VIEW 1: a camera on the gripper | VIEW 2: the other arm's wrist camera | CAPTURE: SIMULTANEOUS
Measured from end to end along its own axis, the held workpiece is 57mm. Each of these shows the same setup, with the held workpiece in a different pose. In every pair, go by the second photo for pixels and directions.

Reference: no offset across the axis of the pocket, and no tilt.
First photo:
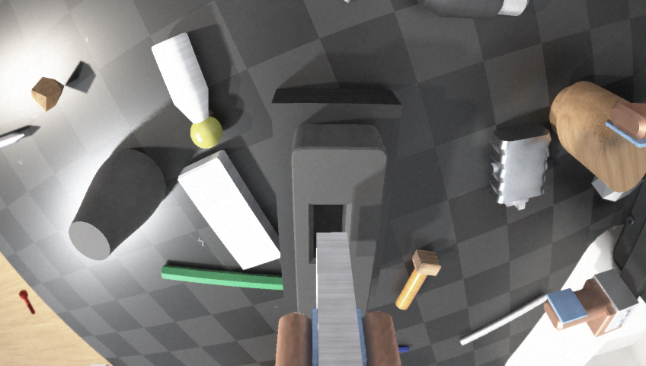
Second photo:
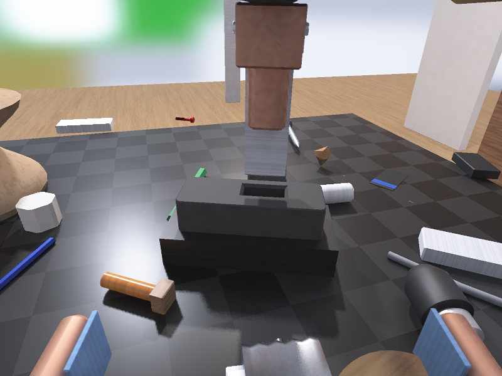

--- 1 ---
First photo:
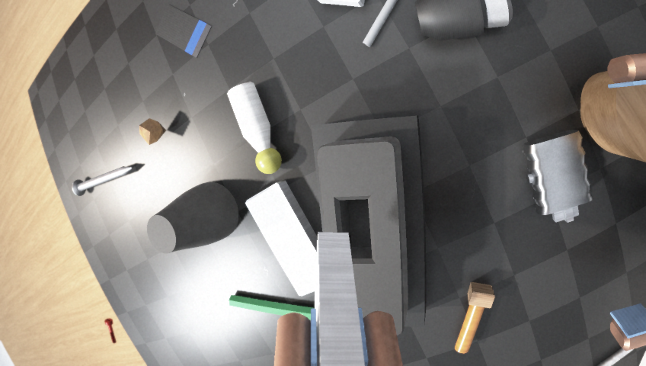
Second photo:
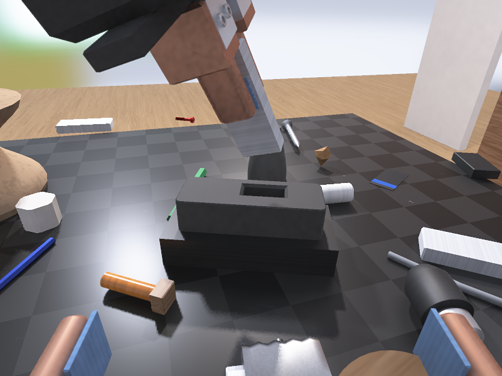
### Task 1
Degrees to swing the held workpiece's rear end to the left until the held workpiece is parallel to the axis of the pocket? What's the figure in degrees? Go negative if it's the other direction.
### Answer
-22
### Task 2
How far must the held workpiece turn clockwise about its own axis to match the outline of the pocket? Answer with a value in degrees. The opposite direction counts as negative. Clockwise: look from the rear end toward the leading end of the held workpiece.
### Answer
-12
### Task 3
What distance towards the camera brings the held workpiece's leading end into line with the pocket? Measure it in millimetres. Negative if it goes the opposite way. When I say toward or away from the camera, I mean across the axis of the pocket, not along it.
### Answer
3
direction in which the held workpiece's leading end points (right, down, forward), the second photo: [0.36, 0.67, 0.65]

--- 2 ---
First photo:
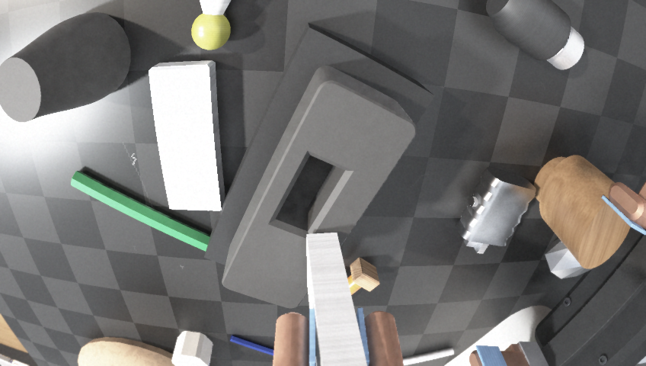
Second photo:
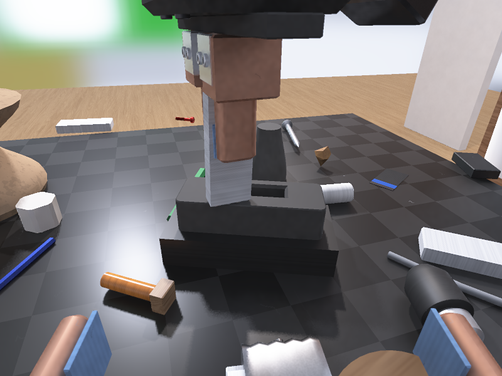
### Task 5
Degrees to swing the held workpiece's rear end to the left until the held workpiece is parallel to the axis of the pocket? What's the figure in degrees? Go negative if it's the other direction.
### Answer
1
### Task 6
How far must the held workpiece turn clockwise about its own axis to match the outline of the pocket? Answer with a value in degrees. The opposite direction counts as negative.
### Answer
27
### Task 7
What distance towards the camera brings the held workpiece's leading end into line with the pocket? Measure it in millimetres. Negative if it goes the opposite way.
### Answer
-12
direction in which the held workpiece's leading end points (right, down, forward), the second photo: [-0.05, 0.85, 0.53]
